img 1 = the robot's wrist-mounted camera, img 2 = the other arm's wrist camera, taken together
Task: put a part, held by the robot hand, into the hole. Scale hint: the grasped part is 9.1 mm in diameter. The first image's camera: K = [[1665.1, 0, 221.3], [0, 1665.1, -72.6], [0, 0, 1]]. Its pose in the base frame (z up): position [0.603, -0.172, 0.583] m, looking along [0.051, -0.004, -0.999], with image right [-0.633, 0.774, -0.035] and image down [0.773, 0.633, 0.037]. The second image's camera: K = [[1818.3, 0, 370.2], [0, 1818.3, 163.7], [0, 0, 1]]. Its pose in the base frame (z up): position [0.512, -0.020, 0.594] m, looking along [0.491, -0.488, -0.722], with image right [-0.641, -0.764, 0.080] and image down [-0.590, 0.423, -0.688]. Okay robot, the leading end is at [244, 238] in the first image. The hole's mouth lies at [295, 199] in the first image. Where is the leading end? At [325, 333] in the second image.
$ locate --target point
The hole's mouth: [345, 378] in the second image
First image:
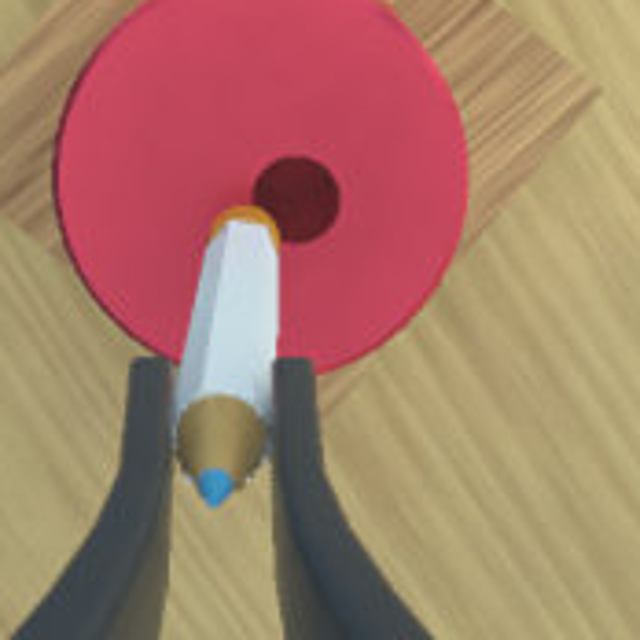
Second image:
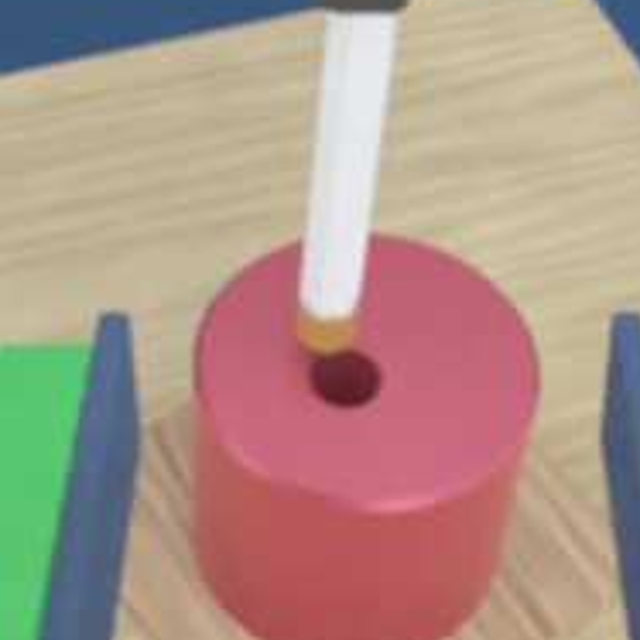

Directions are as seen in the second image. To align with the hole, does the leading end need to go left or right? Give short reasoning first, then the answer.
Leading end at [325, 333], hole at [345, 378]
Gap along the axis ≈ 1.6 mm
Pushed straight in, it lands at [324, 339]
Its miss has a component of 25.0 px left
Scale that way ≈ 6.28 px/mm
Offset = 25.0 / 6.28 = 4.0 mm
Answer: Right
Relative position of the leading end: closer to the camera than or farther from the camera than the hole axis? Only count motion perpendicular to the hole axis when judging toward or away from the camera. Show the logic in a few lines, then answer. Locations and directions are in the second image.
Leading end at [325, 333], hole at [345, 378]
Gap along the axis ≈ 1.6 mm
Pushed straight in, it lands at [324, 339]
Its miss has a component of 36.5 px farther from the camera
Scale that way ≈ 5.01 px/mm
Offset = 36.5 / 5.01 = 7.3 mm
Answer: Farther
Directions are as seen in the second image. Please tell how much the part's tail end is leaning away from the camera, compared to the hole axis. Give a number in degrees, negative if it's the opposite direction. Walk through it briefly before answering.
Leading end at [325, 333]
50 mm back along its center line: [351, 111]
If it were straight, that would be at [347, 111]
The difference has a component of 0.5 px farther from the camera
At about 5.02 px/mm, that's 0.5 / 5.02 = 0.1 mm
Its tail end leans asin(0.1 / 50) = 0° that way
Answer: 0
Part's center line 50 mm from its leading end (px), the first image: [232, 341]
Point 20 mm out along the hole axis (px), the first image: [297, 233]
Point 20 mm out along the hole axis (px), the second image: [354, 297]
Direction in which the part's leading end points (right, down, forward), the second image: [-0.09, 0.69, 0.72]
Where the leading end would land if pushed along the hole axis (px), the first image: [244, 235]
